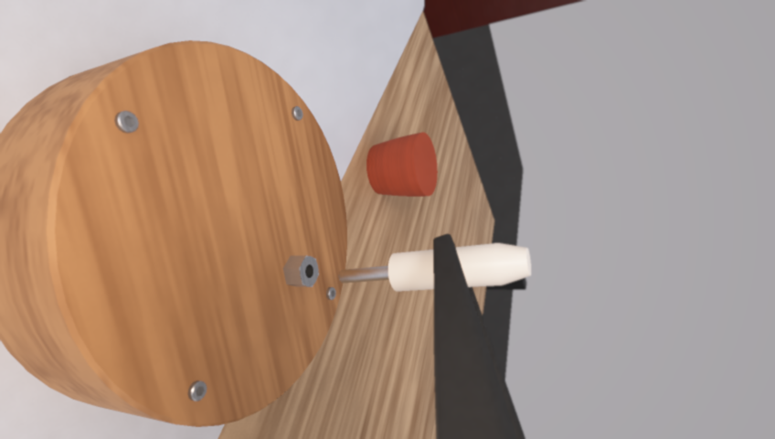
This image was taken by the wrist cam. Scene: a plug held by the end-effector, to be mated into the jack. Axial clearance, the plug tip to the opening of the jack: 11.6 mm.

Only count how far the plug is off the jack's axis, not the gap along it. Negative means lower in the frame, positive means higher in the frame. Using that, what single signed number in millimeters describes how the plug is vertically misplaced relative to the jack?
-1.5 mm
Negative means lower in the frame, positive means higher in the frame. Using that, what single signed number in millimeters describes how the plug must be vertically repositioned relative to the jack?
+1.5 mm
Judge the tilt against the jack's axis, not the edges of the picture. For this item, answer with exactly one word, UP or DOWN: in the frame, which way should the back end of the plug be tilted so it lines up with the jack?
DOWN
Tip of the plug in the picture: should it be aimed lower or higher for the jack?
higher
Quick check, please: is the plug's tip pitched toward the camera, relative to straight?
Yes
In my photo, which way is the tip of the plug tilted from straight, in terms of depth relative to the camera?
Toward the camera
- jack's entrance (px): [309, 271]
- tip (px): [341, 276]
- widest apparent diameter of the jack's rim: 14 px
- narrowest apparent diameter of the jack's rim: 8 px
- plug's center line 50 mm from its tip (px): [512, 262]
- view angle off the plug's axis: 59°
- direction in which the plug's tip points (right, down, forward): [-0.90, 0.12, 0.41]
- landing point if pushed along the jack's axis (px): [309, 276]
